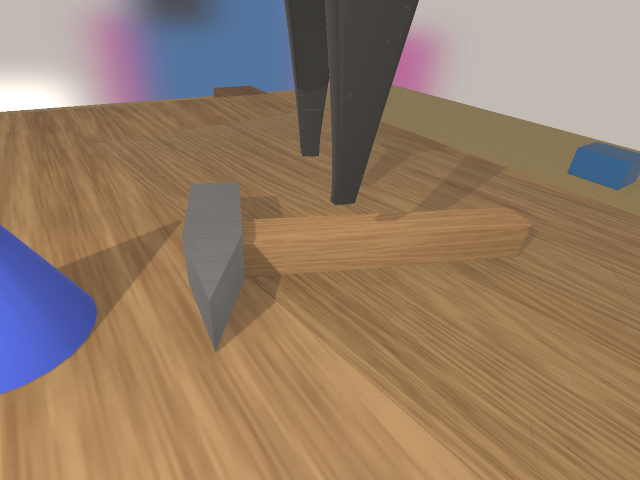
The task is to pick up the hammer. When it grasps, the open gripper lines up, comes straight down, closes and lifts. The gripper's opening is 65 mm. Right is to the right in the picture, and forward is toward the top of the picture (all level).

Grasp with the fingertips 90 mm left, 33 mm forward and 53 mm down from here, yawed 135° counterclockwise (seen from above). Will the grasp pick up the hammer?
No.
